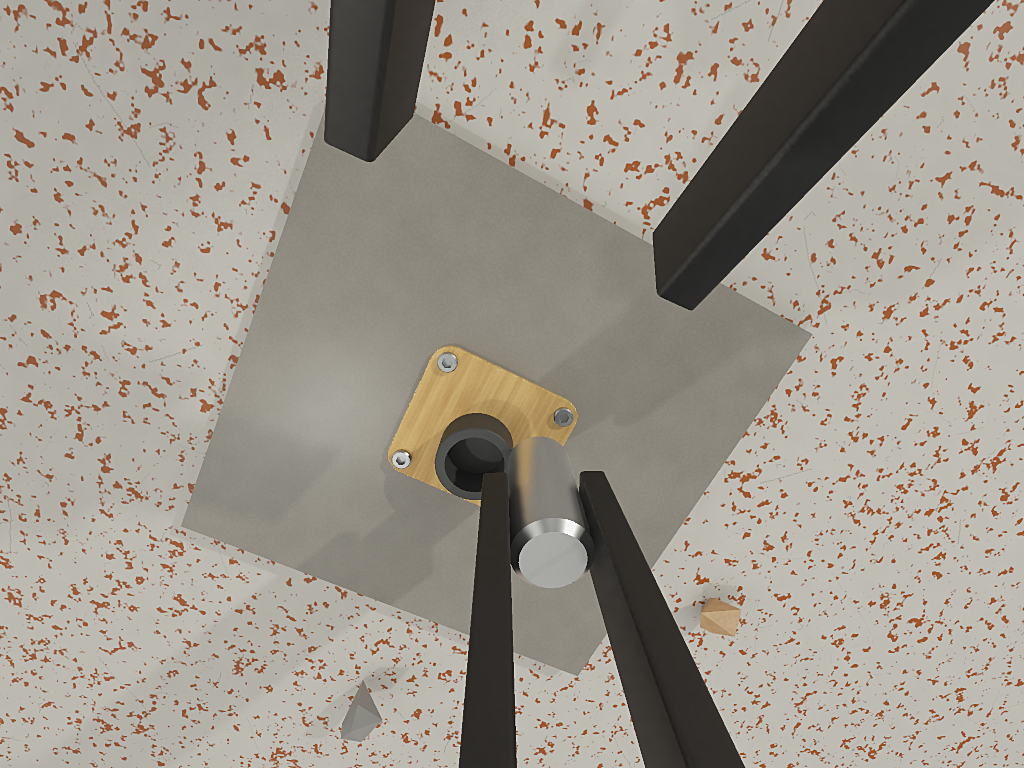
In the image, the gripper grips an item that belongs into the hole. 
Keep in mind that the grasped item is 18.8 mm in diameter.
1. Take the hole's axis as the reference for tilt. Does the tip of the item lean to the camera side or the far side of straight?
It leans to the camera side, by 3°.

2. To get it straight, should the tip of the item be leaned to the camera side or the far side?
Lean it 3° to the far side.

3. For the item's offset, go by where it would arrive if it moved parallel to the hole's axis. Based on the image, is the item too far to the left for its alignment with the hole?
No

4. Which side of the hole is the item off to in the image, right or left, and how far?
Right, 20 mm

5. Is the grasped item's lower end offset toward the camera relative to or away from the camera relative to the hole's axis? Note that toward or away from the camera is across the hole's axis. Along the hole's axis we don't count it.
toward

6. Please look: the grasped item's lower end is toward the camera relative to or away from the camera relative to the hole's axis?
toward
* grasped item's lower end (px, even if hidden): (538, 461)
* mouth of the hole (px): (474, 465)
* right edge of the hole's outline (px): (504, 464)
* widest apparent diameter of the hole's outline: 60 px
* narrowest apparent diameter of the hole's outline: 54 px
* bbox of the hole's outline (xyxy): [444, 437, 504, 492]
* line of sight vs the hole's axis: 27°
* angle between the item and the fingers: 3°
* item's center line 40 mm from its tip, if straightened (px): (552, 542)
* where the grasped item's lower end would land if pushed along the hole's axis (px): (536, 455)
